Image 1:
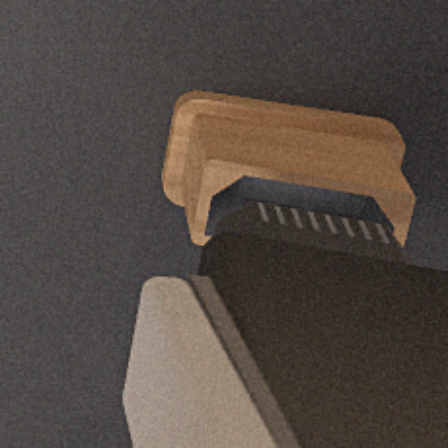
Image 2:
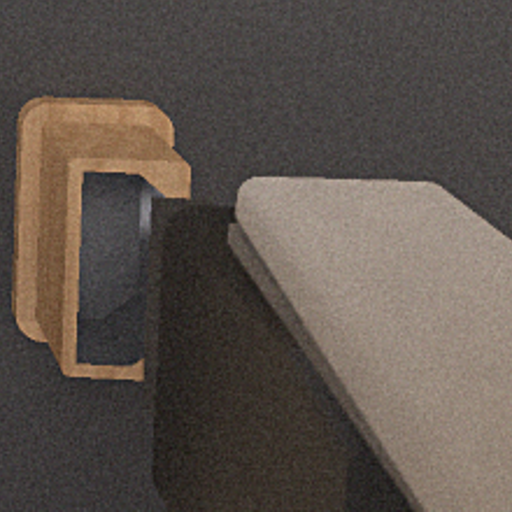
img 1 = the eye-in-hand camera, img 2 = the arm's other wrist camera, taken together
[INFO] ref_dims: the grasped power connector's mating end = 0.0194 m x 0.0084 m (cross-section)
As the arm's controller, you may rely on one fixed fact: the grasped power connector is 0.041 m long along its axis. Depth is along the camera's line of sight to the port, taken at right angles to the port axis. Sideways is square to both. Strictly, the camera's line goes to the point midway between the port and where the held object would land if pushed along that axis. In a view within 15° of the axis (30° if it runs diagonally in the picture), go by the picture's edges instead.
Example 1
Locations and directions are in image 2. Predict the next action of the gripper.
Shift the grasped power connector 3 mm left and 2 mm down in the image. Then push it straight in.
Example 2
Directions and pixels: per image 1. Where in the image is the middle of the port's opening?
x=300, y=219
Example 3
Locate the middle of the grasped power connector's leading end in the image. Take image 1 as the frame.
x=309, y=244
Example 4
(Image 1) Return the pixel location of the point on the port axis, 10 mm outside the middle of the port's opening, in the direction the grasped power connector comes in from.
x=320, y=269
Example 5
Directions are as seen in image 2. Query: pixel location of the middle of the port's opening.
x=125, y=270
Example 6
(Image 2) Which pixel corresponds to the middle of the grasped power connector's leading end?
x=193, y=300
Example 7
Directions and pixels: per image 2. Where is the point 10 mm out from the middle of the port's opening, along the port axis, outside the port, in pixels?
x=157, y=315
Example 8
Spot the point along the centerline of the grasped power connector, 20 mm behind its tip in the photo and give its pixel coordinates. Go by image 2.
x=281, y=413
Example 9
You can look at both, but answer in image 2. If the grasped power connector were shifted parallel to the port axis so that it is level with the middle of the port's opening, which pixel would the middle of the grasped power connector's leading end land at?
x=157, y=254
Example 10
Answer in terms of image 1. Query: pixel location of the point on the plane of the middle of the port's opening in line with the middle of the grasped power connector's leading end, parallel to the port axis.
x=289, y=193
